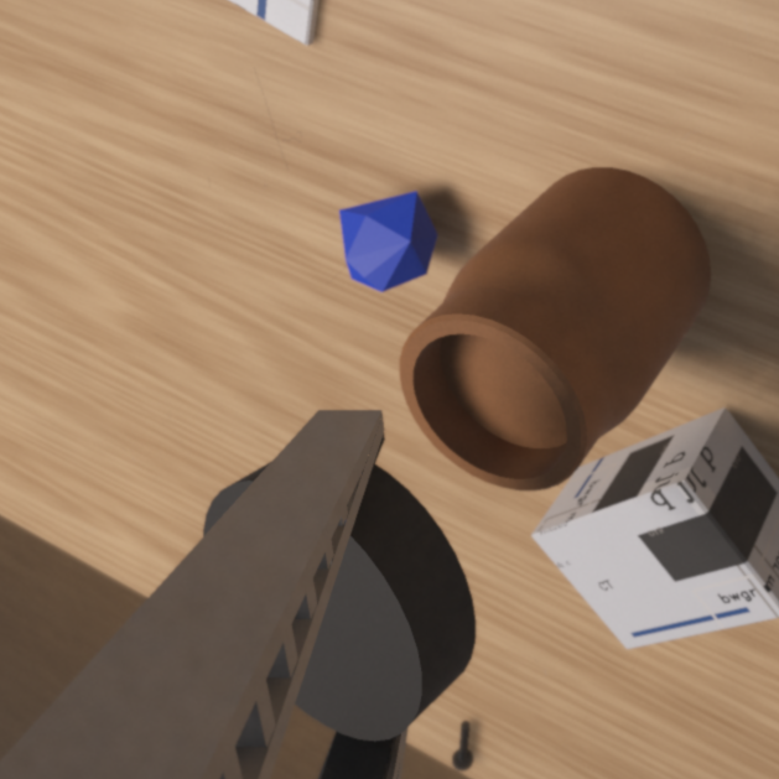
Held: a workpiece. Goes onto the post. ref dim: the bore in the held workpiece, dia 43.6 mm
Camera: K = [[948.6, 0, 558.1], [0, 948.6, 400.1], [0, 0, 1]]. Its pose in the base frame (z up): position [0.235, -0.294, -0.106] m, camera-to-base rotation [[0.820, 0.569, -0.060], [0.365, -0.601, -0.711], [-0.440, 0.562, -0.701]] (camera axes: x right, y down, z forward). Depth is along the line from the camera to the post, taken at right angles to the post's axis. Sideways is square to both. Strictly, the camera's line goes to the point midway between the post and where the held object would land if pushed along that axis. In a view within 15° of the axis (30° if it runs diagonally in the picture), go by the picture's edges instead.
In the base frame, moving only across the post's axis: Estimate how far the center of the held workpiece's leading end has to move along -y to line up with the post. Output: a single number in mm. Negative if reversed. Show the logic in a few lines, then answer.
Move right ≈ -2.1 mm, along [0.99, -0.15, 0.00]
Move to the far side ≈ -4.2 mm, along [-0.15, -0.99, 0.00]
y: -2.1 × -0.15 + -4.2 × -0.99 = 4.5 mm
Final answer: -4.5

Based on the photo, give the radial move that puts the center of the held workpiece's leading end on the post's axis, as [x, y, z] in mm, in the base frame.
[-1.5, 4.4, 0.0]

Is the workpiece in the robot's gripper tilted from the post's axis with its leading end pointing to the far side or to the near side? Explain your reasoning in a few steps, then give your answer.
Leading end at [364, 570]
10 mm back along its center line: [322, 602]
If it were straight, that would be at [329, 612]
The difference has a component of 2.0 px to the near side
At about 2.86 px/mm, that's 2.0 / 2.86 = 0.7 mm
Its tail end leans asin(0.7 / 10) = 4° that way, so its leading end points to the far side
Final answer: far side

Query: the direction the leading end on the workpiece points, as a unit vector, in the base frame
[0.18, -0.10, -0.98]

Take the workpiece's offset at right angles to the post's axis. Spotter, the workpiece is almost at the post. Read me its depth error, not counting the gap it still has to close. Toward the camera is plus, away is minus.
-4.2 mm

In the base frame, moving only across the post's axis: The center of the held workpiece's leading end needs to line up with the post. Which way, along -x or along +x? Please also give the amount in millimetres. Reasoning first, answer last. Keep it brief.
Move right ≈ -2.1 mm, along [0.99, -0.15, 0.00]
Move to the far side ≈ -4.2 mm, along [-0.15, -0.99, 0.00]
x: -2.1 × 0.99 + -4.2 × -0.15 = -1.4 mm
Final answer: -x, 1.4 mm

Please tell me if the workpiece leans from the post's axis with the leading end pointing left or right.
right

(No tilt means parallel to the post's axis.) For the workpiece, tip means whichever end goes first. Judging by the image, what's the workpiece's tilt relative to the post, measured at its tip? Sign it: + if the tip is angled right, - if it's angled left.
11°

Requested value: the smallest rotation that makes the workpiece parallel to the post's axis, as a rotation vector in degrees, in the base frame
[6, 10, 0]
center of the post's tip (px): [487, 409]
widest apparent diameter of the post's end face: 206 px
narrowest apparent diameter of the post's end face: 137 px
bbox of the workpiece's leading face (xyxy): [265, 443, 477, 689]
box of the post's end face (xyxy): [400, 320, 580, 490]
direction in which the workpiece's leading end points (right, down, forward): [0.54, -0.39, 0.74]
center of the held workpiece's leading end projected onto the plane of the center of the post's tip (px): [486, 426]
